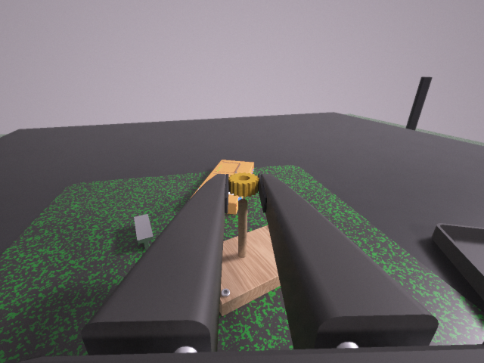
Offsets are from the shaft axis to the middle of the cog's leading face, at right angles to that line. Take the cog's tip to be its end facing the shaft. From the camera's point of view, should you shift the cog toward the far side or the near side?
The near side
